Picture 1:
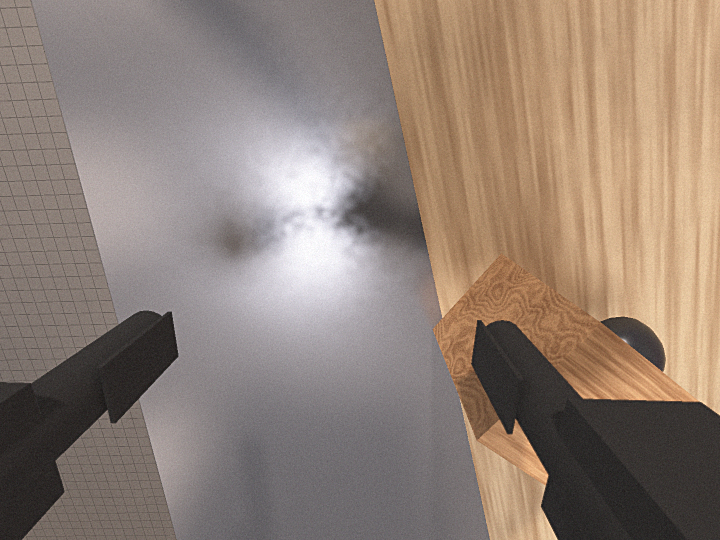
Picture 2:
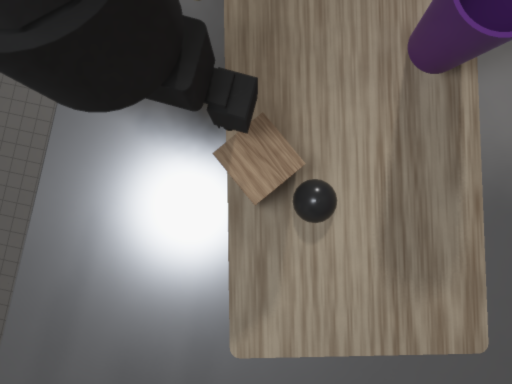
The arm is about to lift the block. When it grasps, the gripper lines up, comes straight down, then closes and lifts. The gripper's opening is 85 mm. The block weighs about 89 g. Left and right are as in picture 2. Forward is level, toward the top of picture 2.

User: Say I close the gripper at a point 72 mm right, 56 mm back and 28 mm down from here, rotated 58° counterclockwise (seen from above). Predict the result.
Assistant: It's held firmly, and lifts cleanly.
